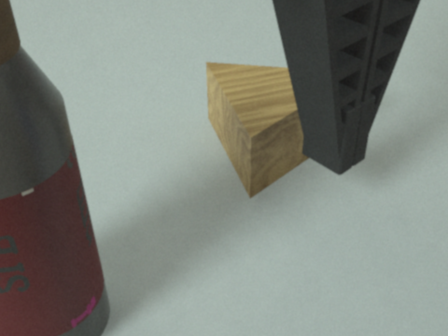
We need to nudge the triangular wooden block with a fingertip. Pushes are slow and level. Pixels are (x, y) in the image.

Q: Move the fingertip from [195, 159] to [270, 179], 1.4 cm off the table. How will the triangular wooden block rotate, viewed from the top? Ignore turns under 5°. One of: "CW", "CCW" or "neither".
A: CCW
